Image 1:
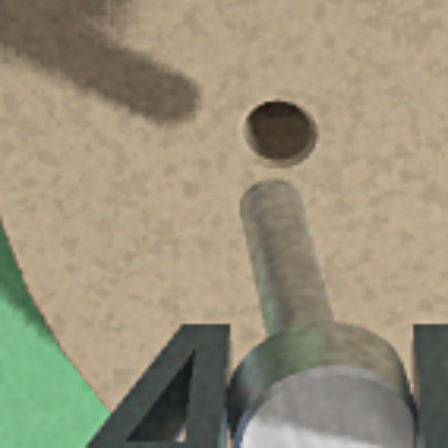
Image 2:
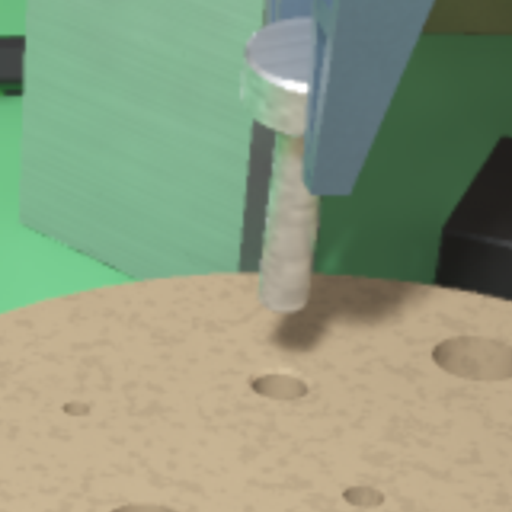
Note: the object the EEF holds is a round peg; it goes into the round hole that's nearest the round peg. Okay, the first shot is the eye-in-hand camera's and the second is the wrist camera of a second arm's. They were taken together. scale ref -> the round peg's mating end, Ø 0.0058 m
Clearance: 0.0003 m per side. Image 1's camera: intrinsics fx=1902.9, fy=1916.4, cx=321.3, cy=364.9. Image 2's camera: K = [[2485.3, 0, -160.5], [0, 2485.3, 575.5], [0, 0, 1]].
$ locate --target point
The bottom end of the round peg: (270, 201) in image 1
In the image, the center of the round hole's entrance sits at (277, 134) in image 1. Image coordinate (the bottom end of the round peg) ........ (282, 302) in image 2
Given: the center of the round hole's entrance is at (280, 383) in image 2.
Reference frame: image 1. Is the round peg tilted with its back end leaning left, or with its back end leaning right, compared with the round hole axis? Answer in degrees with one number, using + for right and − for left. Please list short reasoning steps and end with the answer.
Tip at (270, 201)
30 mm back along its center line: (321, 414)
If it were straight, that would be at (262, 410)
The difference has a component of 58.8 px right
At about 12.89 px/mm, that's 58.8 / 12.89 = 4.6 mm
Its back end leans asin(4.6 / 30) = 9° that way, so its tip points left
=> +9
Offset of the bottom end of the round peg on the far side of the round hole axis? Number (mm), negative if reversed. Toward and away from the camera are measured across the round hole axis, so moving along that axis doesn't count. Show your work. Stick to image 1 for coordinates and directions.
Image 1: tip at (270, 201), round hole at (277, 134)
Image 2: tip at (282, 302), round hole at (280, 383)
Let g be the gap along the axis, d the offset away from image 1's camera, and s the offset to the right in image 1
s ≈ -0.5 mm
In image 1 it looks 6.0 mm out along the axis: 0.5 g + 0.86 d = 6.0
In image 2 it looks 9.3 mm out along the axis: 0.86 g - 0.11 d - 0.49 s = 9.3
Solving: g = 10.6 mm, d = 0.8 mm
=> +0.8
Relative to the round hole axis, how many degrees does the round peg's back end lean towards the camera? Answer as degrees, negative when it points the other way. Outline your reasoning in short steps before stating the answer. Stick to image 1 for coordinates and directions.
If it were straight, the round peg would be seen about 32° from end-on
It's seen about 34° from end-on
Its back end leans 34 - 32 = 2° farther from the camera, so its tip points closer to the camera
=> -2
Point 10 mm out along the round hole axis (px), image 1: (275, 190)
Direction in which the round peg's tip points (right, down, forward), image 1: [-0.15, -0.62, 0.77]
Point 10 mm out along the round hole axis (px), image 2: (288, 308)
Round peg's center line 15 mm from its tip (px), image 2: (295, 195)
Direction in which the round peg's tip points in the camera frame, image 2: [0.02, 0.72, 0.69]
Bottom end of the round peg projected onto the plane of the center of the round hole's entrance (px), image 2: (273, 381)
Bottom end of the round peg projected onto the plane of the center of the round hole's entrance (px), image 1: (272, 141)
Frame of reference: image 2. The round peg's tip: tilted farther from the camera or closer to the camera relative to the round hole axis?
Farther
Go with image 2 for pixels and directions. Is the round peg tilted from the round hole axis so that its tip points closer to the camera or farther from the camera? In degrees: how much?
9° farther
